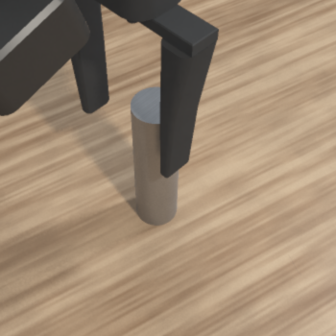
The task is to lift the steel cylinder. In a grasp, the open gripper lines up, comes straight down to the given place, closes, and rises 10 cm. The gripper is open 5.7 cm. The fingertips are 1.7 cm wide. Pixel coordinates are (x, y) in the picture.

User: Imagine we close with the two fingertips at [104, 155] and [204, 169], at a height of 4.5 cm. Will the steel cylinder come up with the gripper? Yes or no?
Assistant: Yes
